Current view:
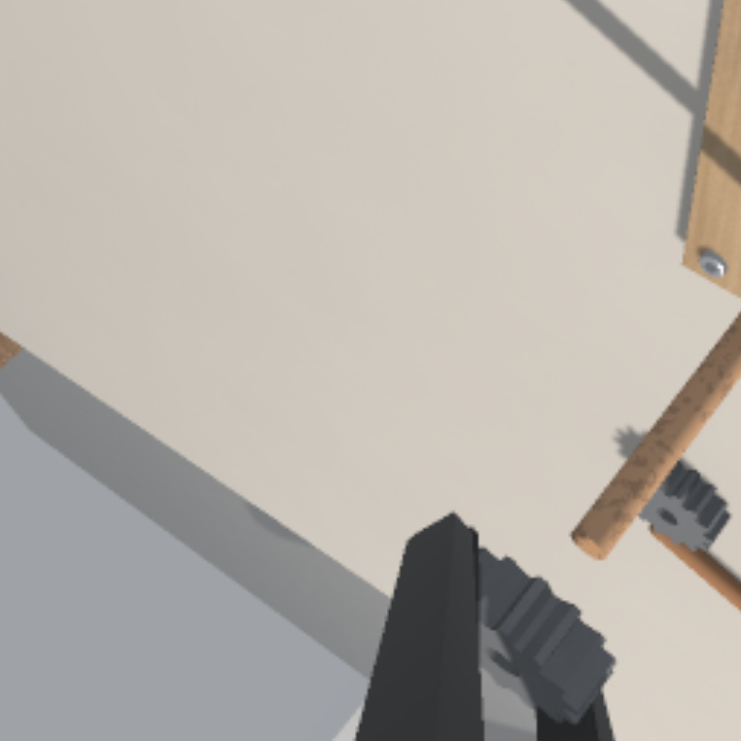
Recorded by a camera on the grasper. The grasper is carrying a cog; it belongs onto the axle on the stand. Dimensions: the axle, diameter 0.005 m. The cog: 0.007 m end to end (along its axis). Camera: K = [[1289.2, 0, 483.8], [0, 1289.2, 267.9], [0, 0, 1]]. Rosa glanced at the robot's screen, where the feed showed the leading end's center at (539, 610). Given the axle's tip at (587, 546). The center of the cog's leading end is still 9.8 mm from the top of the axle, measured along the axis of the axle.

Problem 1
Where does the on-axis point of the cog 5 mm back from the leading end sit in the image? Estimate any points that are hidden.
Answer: (513, 644)
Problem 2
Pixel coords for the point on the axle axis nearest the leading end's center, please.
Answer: (539, 610)
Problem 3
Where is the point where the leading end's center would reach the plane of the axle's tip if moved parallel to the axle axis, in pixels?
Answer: (587, 546)
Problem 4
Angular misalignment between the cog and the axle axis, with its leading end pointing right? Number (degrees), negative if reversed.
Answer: 0
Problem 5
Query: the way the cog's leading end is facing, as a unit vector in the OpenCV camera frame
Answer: [0.61, -0.67, 0.43]
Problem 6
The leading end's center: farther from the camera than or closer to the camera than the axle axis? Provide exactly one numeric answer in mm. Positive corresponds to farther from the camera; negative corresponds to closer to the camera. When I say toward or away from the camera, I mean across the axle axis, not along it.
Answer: 0.0
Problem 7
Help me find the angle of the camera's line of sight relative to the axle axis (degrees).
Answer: 71°
